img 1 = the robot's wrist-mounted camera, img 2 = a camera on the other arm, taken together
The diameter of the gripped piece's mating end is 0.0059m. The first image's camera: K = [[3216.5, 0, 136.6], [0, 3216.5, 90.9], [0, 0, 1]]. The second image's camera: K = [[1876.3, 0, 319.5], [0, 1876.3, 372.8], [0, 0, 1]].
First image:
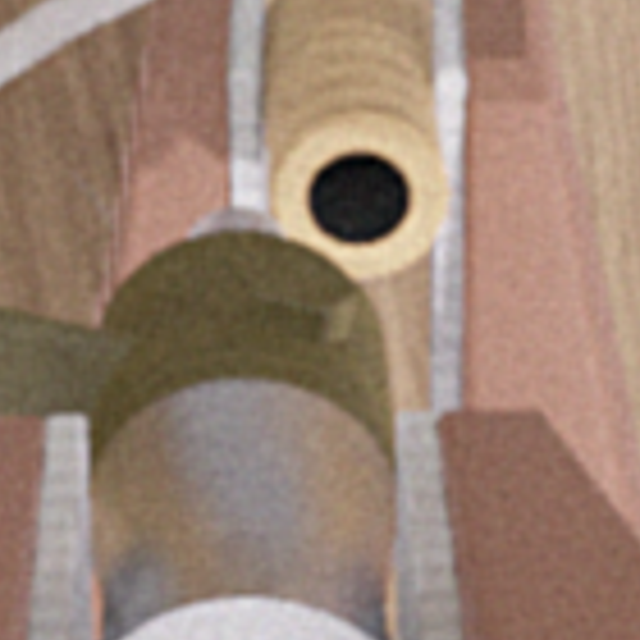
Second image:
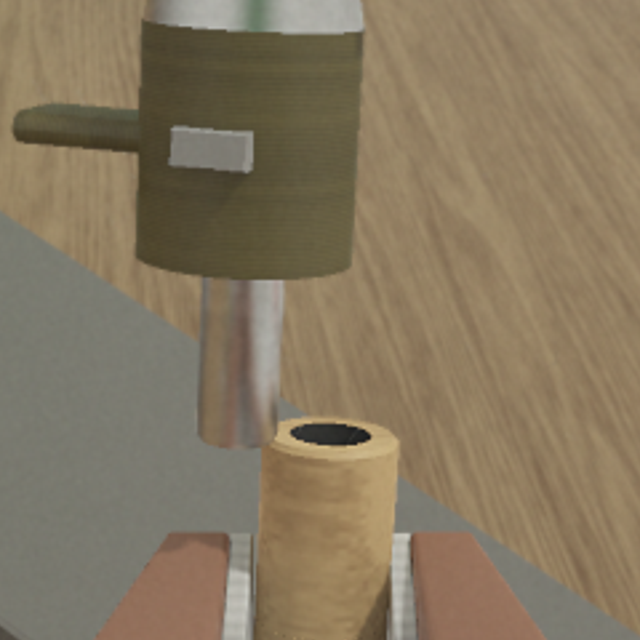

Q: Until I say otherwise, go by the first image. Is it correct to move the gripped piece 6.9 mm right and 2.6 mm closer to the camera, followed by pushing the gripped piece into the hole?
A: Yes. It's already straight, so go ahead.
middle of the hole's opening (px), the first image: x=359, y=198
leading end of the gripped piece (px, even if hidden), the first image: x=237, y=248
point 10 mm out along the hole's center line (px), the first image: x=367, y=279
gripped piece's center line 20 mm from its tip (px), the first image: x=240, y=424
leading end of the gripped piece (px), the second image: x=236, y=438
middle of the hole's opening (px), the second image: x=330, y=434
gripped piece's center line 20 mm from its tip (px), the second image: x=247, y=161
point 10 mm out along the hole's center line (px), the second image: x=337, y=301
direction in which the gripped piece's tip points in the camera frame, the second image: [-0.05, 0.97, 0.25]
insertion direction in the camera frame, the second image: [-0.05, 0.97, 0.25]
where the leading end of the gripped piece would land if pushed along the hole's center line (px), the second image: x=236, y=440
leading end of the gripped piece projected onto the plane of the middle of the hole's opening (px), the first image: x=237, y=247

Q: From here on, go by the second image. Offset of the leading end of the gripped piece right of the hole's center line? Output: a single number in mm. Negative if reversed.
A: -6.8

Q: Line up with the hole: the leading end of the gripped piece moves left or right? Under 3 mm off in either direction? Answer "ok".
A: right

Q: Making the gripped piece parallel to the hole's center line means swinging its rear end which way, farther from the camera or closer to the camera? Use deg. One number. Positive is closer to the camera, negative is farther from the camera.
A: 0

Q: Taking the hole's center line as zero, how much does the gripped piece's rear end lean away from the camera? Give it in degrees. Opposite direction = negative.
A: 0
